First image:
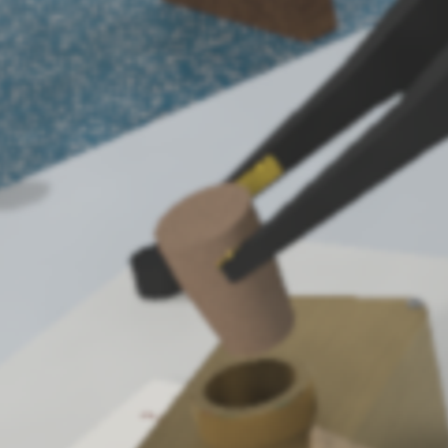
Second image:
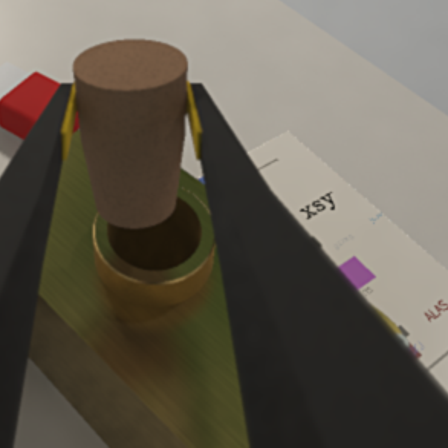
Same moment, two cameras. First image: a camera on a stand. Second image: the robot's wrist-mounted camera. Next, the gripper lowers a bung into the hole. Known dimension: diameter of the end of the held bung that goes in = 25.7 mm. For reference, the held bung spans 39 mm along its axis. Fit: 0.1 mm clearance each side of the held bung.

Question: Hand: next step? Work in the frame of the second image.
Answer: Tilt the bung's rear end 2° right and 13° towards the camera, pivoting on its tip. Move the bung 4.9 mm right and 4.4 mm away from the camera. Then guide it straight in.
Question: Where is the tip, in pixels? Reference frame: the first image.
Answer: [260, 331]
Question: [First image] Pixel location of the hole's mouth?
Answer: [250, 383]
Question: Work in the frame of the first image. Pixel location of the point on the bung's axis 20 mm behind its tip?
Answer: [230, 273]
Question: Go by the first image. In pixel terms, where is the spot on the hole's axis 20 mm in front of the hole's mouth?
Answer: [235, 317]
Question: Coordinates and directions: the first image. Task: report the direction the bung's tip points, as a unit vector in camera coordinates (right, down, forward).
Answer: [0.38, 0.83, 0.40]
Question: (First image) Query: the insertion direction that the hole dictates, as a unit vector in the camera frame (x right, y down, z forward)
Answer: [0.19, 0.93, 0.31]
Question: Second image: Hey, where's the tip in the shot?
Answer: [135, 201]
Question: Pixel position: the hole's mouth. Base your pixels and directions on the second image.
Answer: [154, 228]
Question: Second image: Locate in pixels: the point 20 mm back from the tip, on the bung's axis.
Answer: [133, 133]
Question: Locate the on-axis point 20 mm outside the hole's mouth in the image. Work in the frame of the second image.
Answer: [155, 178]
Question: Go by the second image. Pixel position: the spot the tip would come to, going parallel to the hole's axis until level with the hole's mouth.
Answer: [135, 242]
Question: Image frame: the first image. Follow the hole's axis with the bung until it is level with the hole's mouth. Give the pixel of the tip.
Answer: [271, 384]
